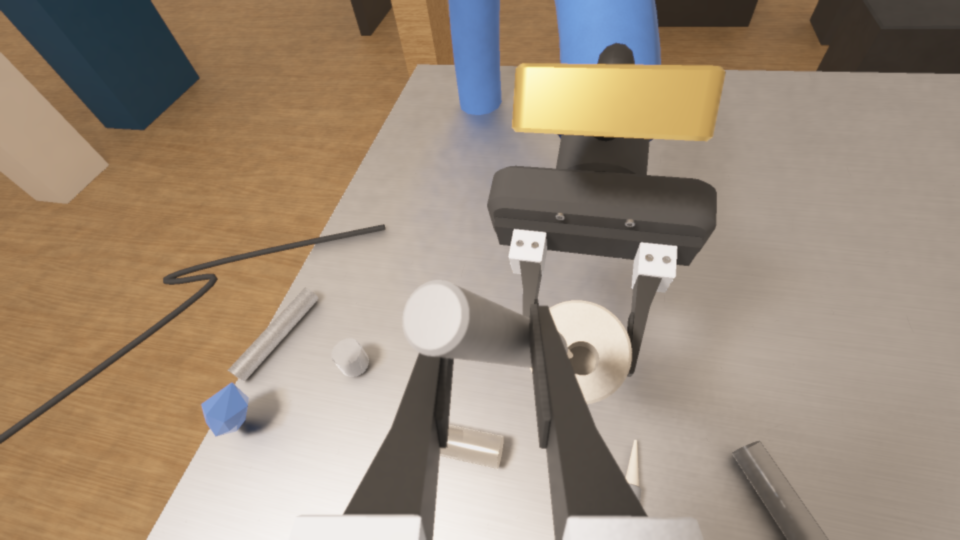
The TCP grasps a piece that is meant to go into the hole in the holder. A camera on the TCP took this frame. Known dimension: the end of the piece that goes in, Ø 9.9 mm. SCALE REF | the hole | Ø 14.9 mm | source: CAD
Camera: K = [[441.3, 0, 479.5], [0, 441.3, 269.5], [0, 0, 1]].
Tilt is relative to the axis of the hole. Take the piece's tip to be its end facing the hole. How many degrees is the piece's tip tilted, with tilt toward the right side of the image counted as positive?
12°

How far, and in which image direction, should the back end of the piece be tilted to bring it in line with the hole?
12° to the right

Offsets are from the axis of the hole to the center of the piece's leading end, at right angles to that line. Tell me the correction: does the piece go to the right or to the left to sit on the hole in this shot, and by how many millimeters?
To the right, 4.8 millimeters

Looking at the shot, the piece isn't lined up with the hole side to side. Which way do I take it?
Right
